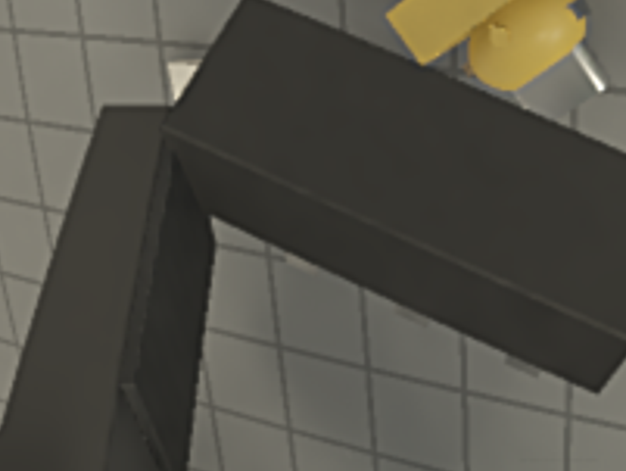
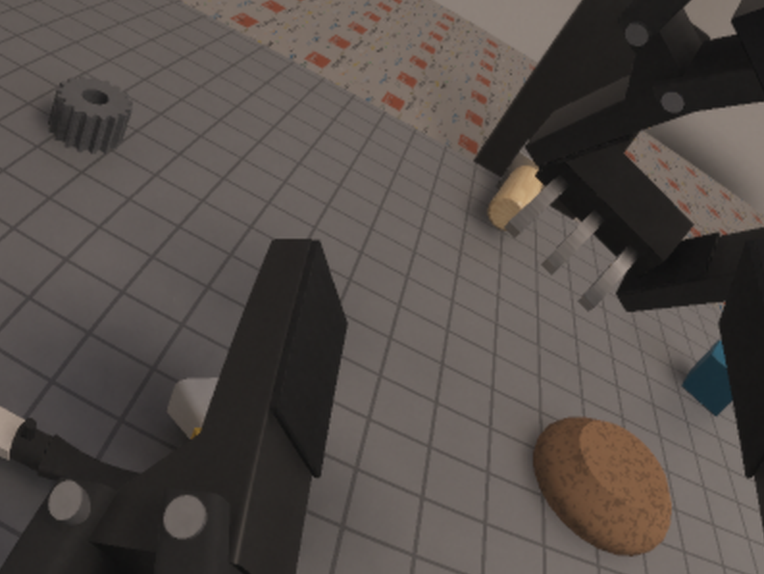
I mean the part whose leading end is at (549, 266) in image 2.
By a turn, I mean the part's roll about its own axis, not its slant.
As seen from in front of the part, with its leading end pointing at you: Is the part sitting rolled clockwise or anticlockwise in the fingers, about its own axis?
anticlockwise

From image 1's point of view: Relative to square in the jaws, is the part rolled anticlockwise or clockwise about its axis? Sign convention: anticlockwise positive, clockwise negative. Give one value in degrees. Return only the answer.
-25
